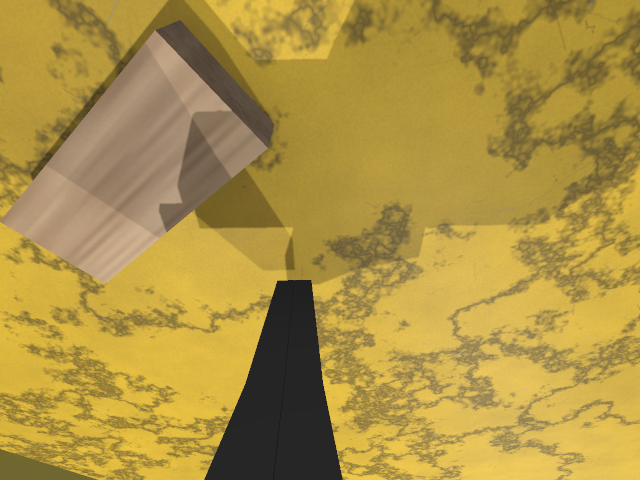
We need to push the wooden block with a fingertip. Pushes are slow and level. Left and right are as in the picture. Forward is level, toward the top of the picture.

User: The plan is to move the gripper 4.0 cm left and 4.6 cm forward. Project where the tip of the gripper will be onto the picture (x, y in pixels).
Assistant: (153, 186)

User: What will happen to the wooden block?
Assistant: It slides along with almost no turn.

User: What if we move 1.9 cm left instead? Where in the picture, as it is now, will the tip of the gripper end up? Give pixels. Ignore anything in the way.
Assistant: (245, 292)
